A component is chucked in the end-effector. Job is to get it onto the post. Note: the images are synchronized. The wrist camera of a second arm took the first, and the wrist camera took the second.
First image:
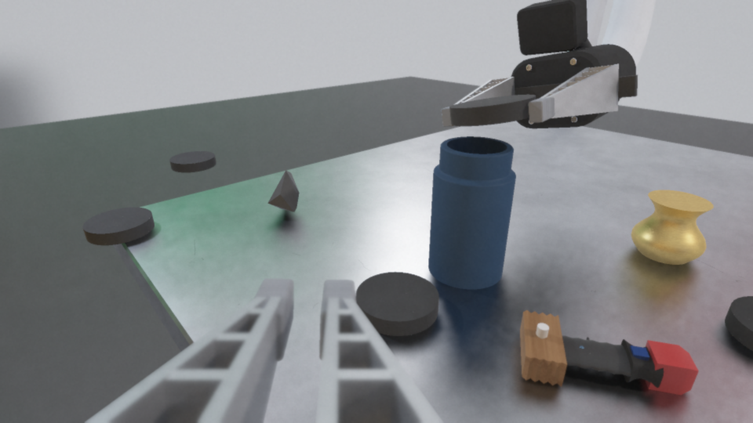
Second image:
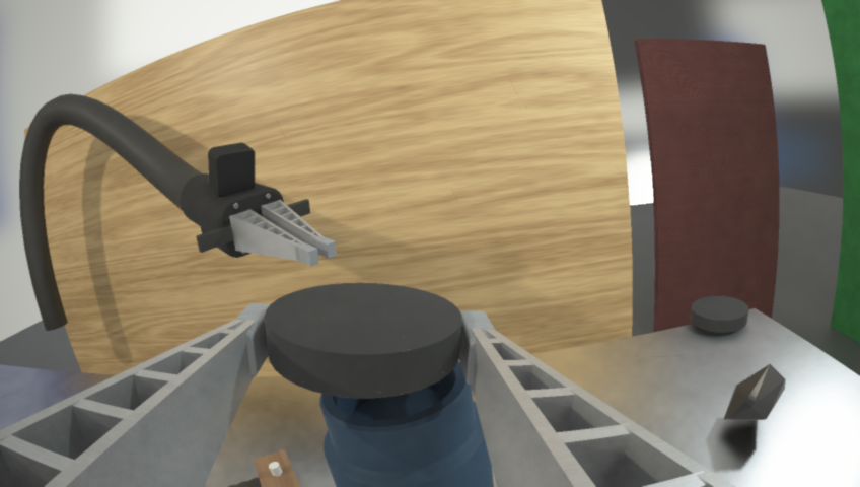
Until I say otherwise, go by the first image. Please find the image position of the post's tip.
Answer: x=476, y=145

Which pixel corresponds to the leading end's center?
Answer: x=492, y=118

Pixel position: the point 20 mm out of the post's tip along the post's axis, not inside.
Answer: x=479, y=114

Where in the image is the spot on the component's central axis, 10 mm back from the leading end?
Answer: x=491, y=102

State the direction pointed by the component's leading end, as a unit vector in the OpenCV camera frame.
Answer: [0.15, 0.94, 0.30]

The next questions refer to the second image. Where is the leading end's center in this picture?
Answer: x=363, y=348

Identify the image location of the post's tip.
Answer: x=393, y=383

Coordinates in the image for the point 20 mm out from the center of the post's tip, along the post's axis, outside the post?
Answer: x=381, y=324

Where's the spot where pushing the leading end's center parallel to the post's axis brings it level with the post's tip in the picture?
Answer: x=375, y=398

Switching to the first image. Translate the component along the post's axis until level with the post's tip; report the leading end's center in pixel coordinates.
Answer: x=489, y=144

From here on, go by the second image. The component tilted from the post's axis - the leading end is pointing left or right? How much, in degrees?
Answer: 11 degrees left

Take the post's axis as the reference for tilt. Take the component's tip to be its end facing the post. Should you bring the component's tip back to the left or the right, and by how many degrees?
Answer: The right, 11°

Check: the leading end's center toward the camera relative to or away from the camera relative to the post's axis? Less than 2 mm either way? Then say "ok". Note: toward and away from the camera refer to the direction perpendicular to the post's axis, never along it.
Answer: Toward

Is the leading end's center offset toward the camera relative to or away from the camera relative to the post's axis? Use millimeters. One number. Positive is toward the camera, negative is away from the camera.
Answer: 7

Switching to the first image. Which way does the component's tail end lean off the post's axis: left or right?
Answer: Left

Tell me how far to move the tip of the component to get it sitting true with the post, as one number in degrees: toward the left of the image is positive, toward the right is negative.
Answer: 10°
